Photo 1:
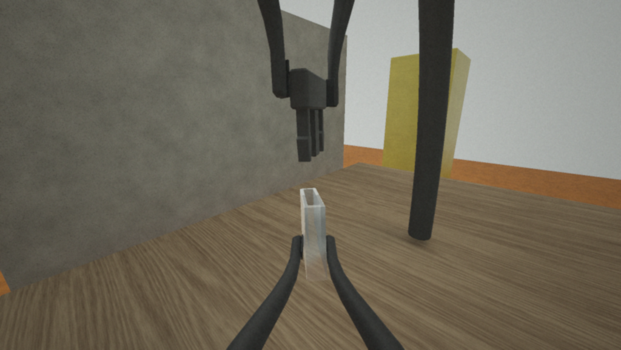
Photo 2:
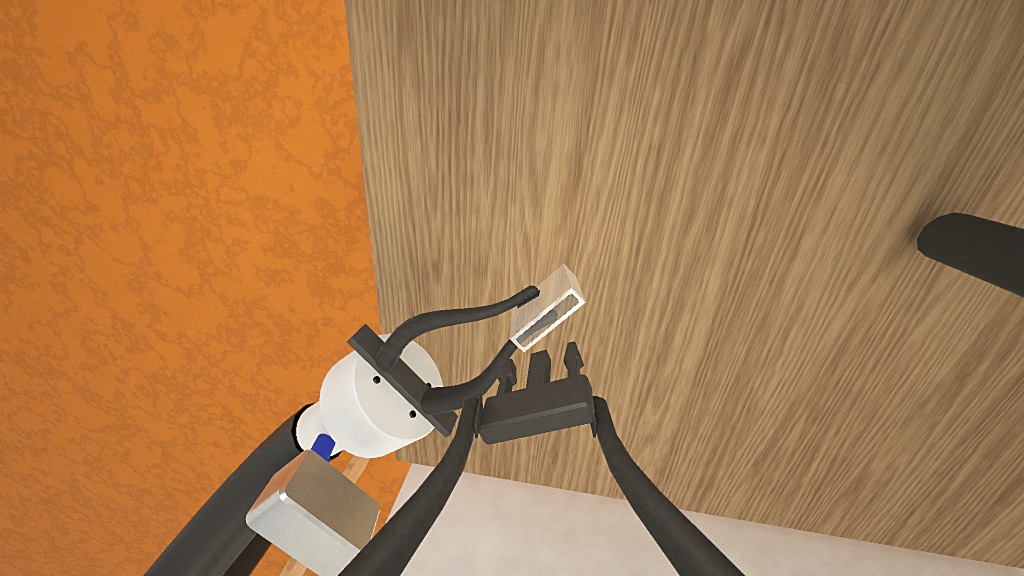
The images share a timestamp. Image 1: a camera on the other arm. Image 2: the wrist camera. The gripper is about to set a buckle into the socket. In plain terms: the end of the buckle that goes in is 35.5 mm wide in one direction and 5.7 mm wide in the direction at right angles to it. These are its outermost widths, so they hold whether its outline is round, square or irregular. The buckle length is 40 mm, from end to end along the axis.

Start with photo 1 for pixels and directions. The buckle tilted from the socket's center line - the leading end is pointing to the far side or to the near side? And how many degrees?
Far side, 6°
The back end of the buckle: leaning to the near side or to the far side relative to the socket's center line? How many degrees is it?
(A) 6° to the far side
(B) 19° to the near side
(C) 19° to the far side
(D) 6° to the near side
D
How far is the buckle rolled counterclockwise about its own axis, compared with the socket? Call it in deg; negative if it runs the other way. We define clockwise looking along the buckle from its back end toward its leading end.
-21
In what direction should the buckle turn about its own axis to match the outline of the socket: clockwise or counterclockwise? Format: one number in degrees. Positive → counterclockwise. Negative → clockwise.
+21
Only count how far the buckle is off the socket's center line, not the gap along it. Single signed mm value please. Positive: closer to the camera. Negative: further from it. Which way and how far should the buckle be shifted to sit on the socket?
-6
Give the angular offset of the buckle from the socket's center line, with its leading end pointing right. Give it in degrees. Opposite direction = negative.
0
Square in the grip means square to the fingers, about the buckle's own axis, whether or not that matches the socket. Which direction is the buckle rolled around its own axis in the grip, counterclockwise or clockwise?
Counterclockwise
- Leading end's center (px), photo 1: [312, 155]
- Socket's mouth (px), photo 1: [310, 195]
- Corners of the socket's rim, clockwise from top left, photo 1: [303, 189], [313, 188], [320, 204], [307, 205]
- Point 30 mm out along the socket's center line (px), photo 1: [308, 143]
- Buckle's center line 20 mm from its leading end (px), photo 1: [311, 117]
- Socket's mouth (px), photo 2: [546, 321]
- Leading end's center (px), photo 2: [541, 356]
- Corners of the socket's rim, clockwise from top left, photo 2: [515, 339], [571, 292], [580, 302], [524, 348]
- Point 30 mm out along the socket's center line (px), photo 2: [550, 353]
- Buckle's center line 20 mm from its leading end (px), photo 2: [538, 386]
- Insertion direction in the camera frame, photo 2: [0.04, -0.32, 0.95]
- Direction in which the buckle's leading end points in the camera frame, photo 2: [0.13, -0.38, 0.91]
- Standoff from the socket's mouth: 24 mm
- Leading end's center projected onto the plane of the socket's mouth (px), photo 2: [539, 330]
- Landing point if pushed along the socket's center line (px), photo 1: [314, 198]
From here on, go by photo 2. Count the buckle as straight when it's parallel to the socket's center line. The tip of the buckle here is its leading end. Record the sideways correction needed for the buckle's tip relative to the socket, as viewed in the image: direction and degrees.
Left, 6°
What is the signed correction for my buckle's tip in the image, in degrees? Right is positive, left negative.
-6°
